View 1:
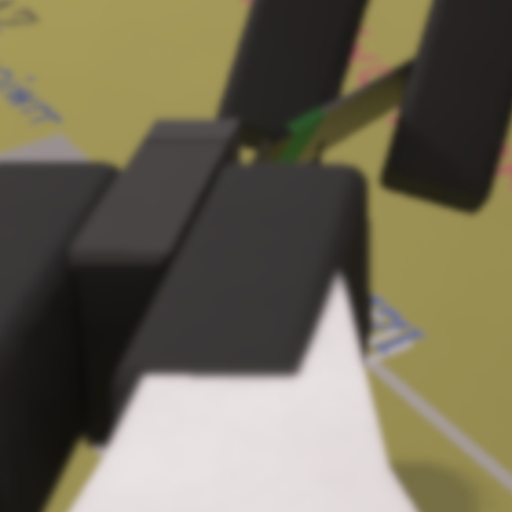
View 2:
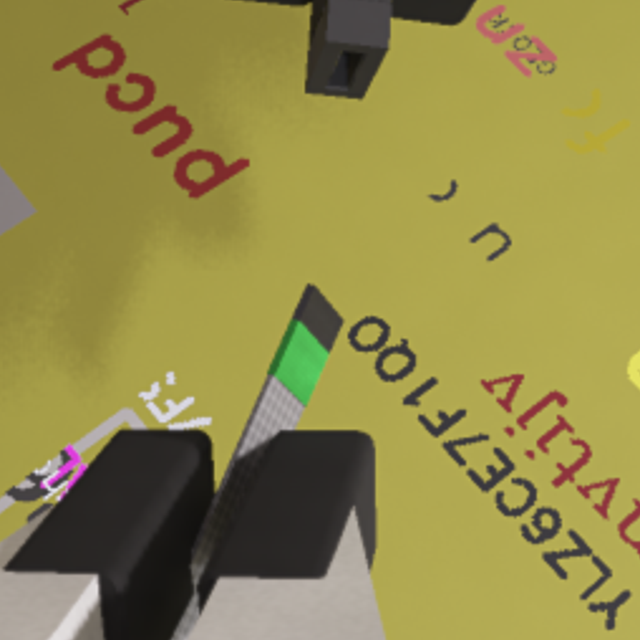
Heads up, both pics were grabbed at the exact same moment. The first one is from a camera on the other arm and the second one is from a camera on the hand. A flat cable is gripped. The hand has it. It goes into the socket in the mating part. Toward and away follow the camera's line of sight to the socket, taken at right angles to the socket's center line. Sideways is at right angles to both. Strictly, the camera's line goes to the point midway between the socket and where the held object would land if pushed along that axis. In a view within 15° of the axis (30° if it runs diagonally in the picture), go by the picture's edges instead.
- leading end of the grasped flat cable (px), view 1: (247, 175)
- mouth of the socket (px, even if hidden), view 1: (202, 203)
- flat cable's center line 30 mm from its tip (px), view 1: (397, 87)
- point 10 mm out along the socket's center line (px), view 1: (223, 162)
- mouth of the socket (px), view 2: (345, 71)
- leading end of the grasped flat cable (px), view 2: (326, 302)
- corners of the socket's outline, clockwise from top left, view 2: (343, 52), (364, 54), (346, 90), (327, 87)
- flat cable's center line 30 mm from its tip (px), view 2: (207, 576)
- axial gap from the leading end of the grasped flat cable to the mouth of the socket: 23.0 mm
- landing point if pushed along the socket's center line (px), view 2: (337, 92)
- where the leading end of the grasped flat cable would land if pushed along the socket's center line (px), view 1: (202, 271)

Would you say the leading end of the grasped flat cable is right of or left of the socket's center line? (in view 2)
left

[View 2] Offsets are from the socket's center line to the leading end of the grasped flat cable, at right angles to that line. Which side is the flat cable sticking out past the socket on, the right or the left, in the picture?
left

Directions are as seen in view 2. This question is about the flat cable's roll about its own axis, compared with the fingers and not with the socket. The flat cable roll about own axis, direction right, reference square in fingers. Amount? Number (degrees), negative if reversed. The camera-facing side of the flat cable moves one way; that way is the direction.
-16

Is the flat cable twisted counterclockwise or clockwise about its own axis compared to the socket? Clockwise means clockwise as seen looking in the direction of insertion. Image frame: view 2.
counterclockwise

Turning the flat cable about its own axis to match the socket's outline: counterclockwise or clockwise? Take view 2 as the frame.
clockwise

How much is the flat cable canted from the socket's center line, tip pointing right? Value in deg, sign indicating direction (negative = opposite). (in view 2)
21

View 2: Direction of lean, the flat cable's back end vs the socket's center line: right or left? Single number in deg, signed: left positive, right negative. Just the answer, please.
21

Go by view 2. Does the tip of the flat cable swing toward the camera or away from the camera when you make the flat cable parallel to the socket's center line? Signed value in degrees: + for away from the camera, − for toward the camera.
-4

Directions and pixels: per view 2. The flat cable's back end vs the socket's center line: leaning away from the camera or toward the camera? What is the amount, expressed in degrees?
toward, 4°

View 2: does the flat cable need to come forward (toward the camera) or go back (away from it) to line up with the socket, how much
forward, 5.5 mm

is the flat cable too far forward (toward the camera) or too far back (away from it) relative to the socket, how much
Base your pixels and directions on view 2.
too far back, 5.5 mm

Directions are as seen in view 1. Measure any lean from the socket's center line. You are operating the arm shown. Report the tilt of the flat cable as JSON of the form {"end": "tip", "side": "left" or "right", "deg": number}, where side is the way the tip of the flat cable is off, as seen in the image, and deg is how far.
{"end": "tip", "side": "left", "deg": 19}

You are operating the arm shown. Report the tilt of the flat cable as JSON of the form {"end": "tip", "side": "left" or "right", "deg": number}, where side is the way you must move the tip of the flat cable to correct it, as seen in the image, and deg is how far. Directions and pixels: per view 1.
{"end": "tip", "side": "right", "deg": 19}
